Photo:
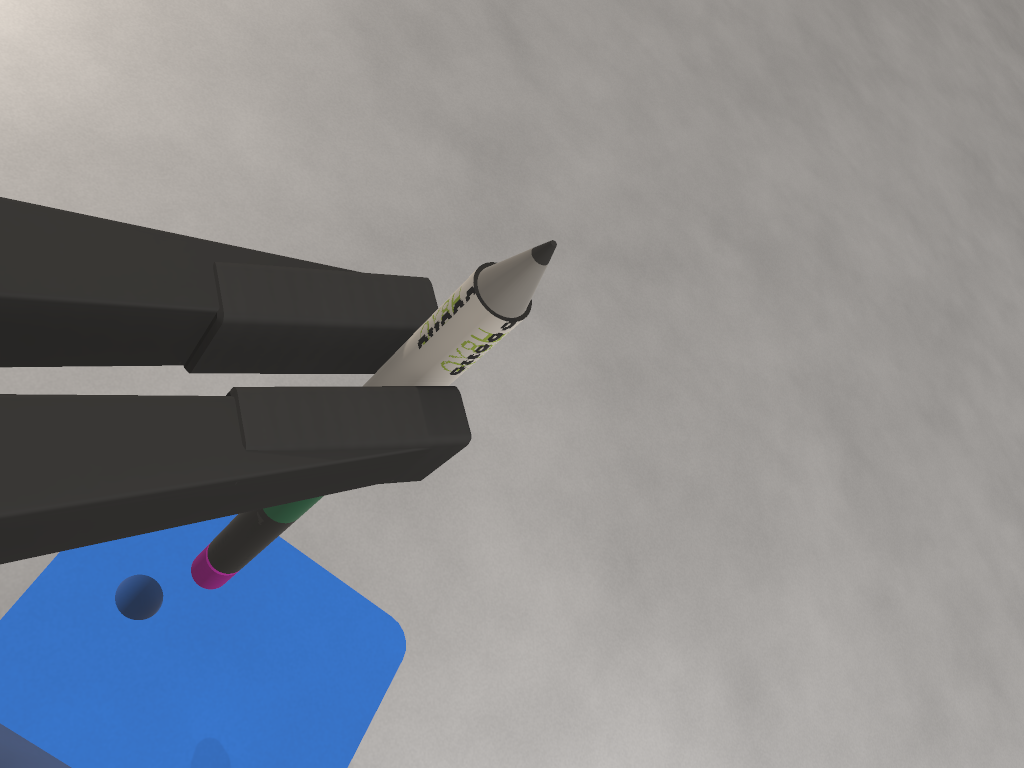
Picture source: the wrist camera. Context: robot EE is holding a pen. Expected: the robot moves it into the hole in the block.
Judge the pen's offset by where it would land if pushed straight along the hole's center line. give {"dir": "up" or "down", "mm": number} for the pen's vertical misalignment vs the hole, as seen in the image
{"dir": "up", "mm": 2.7}
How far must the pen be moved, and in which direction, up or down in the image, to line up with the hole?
2.7 mm down
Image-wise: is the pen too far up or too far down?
Too far up
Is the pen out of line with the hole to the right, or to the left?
right
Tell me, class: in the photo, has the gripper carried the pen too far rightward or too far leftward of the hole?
It has carried it too far rightward.
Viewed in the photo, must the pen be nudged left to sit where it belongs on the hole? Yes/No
Yes
